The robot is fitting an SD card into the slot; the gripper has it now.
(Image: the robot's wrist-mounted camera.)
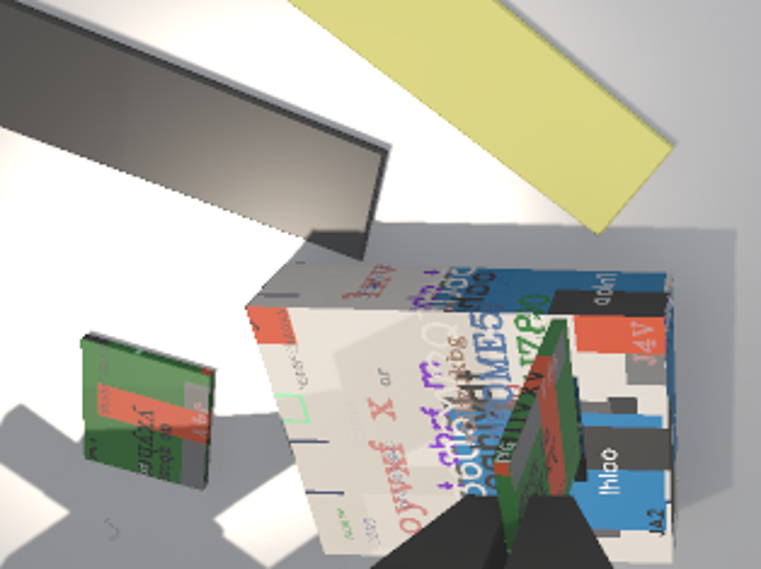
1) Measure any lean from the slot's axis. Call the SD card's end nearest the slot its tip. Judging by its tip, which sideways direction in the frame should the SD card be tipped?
Left
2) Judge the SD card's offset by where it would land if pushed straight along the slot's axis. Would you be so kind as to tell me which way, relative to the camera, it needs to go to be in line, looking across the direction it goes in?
Away from the camera
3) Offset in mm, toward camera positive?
28.7 mm
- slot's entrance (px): (576, 430)
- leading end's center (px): (567, 389)
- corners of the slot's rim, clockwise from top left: (563, 375), (577, 376), (588, 481), (574, 481)
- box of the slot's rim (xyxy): [563, 375, 588, 481]
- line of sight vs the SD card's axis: 36 degrees
